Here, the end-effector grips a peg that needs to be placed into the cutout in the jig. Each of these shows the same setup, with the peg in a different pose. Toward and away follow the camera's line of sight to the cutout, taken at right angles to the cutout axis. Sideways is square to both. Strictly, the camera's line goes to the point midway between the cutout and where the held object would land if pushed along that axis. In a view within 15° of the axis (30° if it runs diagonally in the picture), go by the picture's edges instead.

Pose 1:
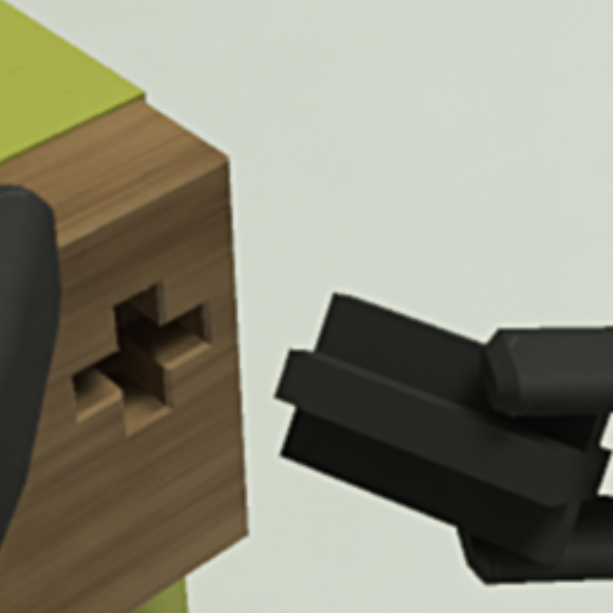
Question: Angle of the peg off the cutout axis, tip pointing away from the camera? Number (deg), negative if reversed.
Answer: -12
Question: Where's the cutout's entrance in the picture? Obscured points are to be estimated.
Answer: (143, 360)

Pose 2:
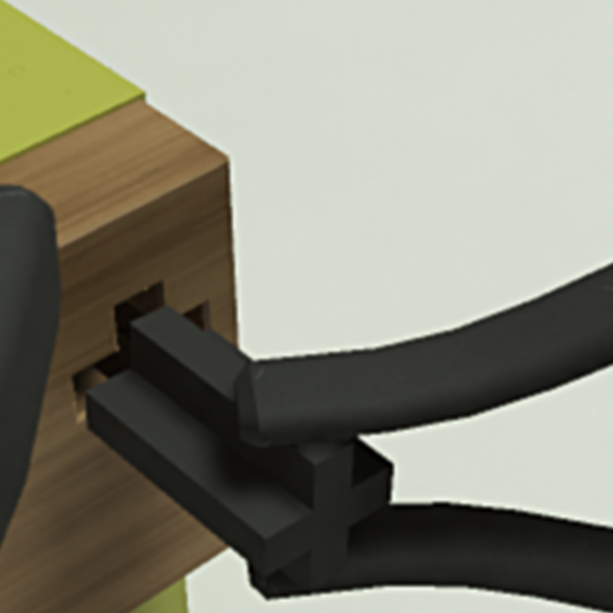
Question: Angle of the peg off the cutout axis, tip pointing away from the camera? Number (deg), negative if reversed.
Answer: 0
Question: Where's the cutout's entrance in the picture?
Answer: (143, 360)
